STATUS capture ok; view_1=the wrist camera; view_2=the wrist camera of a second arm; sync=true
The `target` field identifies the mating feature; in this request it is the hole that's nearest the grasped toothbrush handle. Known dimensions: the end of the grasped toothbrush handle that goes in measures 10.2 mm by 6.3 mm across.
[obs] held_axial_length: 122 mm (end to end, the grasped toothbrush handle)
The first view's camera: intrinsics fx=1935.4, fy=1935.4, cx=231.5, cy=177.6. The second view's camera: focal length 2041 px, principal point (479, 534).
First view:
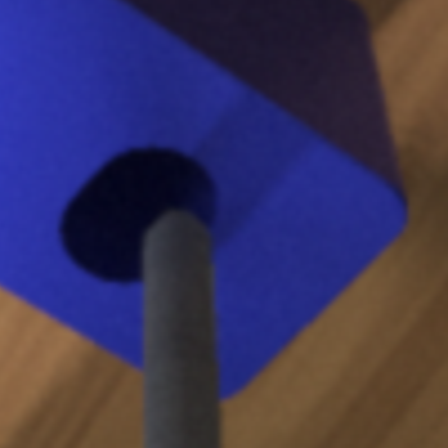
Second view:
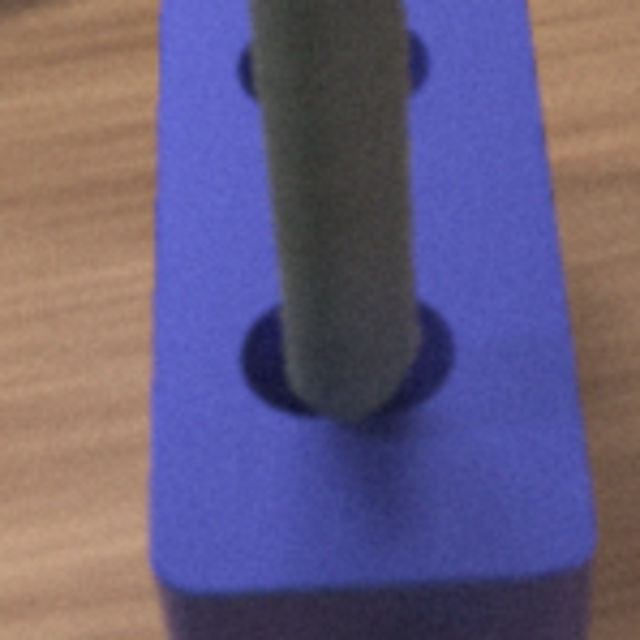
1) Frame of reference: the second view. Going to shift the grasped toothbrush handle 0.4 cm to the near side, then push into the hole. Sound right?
Not yet. That move goes the wrong way. Roll the grasped toothbrush handle 37° clockwise, as seen from its back end. Shift the grasped toothbrush handle 0.4 cm to the far side. Then slide it straight in.
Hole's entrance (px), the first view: (138, 216)
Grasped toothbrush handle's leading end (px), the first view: (177, 237)
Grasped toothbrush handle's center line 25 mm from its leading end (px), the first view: (181, 408)
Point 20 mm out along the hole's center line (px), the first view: (139, 350)
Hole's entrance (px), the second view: (348, 353)
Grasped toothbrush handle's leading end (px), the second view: (356, 395)
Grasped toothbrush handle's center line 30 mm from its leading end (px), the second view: (333, 84)
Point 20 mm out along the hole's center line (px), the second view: (333, 159)
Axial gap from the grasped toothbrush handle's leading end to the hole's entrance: 0.0 cm
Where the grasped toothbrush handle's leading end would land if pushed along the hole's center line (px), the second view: (356, 396)
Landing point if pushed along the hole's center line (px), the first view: (177, 236)
